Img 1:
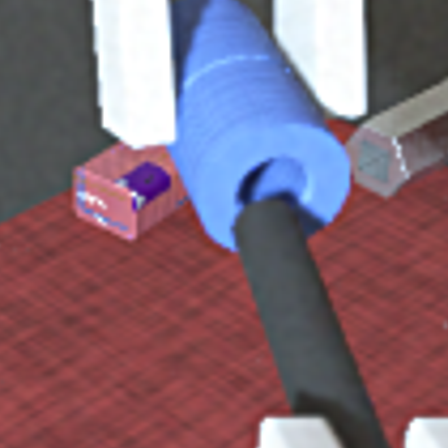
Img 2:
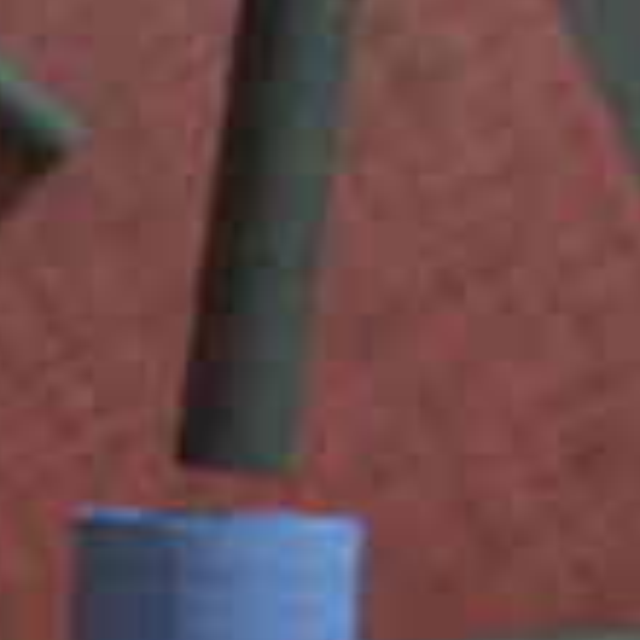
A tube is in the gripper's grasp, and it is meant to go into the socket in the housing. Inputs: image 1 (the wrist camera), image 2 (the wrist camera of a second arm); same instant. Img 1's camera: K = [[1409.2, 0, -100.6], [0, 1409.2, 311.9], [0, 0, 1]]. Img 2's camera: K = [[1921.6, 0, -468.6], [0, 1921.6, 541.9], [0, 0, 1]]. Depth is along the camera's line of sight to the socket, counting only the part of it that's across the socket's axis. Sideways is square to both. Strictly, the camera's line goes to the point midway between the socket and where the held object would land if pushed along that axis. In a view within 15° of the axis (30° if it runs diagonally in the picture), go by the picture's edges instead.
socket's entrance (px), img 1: (274, 191)
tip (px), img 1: (264, 225)
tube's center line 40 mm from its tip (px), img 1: (332, 411)
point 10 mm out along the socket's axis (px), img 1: (296, 229)
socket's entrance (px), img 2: (213, 516)
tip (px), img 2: (230, 472)
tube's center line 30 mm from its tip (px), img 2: (281, 119)
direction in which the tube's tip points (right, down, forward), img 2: [-0.12, 0.99, 0.06]
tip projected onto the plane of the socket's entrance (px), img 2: (228, 515)
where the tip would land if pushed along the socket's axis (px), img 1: (256, 211)
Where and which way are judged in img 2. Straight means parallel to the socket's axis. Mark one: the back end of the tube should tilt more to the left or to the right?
left
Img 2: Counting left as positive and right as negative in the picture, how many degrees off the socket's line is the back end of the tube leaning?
-5°
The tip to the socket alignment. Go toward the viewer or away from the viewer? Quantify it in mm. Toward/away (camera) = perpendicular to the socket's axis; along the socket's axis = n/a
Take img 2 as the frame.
toward, 3.9 mm
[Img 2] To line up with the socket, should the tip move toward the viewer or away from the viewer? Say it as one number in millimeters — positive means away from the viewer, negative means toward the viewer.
-3.9
